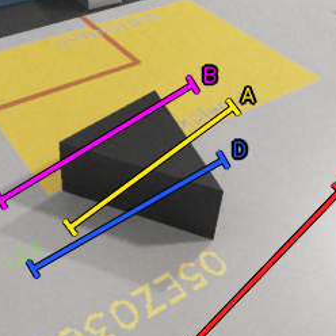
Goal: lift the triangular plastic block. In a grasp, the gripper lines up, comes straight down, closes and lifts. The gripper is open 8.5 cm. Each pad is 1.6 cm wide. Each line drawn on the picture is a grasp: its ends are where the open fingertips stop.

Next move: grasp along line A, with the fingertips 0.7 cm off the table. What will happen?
It's held firmly, and lifts cleanly.
